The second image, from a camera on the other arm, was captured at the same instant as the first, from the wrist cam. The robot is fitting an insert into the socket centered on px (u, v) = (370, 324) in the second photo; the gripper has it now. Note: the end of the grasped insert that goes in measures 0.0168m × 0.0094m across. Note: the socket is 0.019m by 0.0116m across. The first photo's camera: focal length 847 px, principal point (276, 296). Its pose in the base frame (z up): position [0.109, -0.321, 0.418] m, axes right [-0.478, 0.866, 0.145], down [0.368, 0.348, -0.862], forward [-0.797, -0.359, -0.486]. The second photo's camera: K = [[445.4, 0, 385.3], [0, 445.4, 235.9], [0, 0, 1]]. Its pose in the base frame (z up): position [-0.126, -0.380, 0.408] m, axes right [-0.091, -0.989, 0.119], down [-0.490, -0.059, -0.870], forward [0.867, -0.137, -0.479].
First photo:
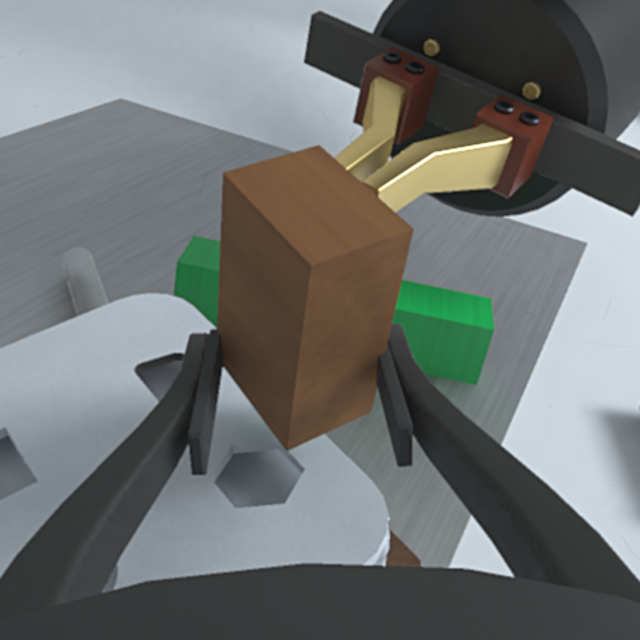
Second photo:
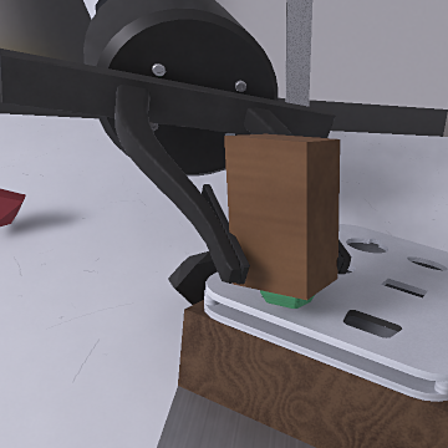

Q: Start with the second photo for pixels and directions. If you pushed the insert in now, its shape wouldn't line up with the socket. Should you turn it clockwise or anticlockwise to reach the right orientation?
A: Turn it anticlockwise.

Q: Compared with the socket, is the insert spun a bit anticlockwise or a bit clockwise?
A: clockwise

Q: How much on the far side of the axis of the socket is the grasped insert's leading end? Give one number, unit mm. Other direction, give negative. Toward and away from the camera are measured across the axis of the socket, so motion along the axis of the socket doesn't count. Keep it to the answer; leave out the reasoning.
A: -2

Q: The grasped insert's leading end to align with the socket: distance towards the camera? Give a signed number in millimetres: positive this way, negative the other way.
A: -2

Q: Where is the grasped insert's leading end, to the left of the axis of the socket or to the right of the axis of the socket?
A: Left

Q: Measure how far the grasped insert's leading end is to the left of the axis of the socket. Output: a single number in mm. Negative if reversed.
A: 27

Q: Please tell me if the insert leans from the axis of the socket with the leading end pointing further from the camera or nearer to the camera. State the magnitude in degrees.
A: Nearer, 1 degree

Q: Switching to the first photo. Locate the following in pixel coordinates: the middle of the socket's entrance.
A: (175, 380)

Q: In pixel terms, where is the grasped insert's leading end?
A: (289, 406)

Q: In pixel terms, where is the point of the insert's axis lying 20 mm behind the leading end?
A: (298, 333)

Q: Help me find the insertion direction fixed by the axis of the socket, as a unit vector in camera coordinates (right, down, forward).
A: [0.05, 0.80, 0.60]

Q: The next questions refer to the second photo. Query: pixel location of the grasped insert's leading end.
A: (286, 301)

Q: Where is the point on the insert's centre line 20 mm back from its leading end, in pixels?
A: (285, 238)

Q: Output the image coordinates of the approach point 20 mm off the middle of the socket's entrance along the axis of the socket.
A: (383, 266)

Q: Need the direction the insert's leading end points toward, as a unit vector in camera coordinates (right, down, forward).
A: [-0.04, 0.96, 0.27]

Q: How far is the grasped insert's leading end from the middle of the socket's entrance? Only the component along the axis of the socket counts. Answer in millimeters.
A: 4 mm

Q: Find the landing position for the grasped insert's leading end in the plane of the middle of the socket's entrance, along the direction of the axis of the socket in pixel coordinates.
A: (285, 313)

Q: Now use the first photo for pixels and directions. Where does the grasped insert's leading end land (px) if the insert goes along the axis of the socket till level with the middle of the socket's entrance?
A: (289, 422)

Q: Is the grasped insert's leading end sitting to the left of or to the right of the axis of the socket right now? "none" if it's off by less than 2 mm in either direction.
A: Right

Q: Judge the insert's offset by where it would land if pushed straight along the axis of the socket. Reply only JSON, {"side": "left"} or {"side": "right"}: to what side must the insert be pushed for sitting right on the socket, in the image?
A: {"side": "left"}
